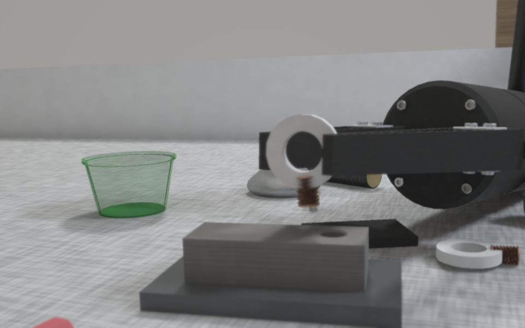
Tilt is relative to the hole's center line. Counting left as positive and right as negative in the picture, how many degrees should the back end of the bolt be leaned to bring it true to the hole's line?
-5°
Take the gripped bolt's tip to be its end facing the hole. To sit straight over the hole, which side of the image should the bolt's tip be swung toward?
Left
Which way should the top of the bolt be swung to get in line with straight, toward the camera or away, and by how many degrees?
Toward the camera, 4°
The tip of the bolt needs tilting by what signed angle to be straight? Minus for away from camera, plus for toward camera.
-4°
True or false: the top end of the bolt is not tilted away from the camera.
False
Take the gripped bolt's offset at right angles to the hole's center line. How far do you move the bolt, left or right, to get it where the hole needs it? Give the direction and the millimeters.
8.2 mm right
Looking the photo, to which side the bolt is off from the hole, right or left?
Left
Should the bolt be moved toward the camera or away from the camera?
away from the camera
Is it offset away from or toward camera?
Toward
